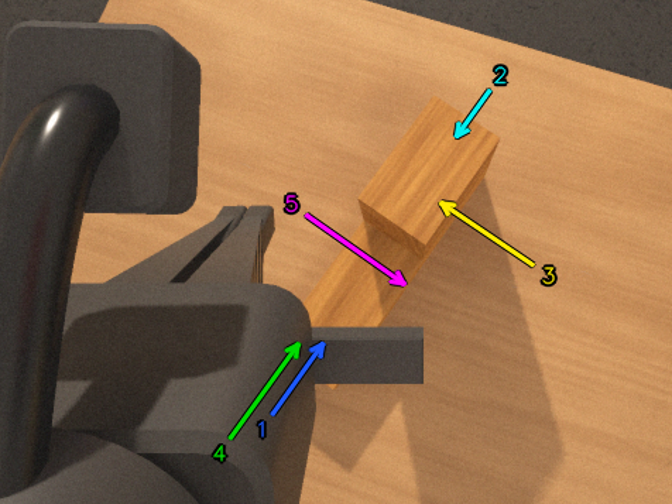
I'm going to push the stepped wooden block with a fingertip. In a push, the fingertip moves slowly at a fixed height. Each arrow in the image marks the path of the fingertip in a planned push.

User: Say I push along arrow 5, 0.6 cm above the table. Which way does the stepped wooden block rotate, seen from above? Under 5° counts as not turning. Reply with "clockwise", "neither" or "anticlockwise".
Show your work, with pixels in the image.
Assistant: The push goes from (307, 215) to (403, 283).
In the image, it goes mostly right.
The center of mass is at (407, 217). Projected to the push's height, it's at (406, 225).
The push's line passes below the center of mass.
Pushing right, below the center of mass, turns it counterclockwise.
Answer: anticlockwise
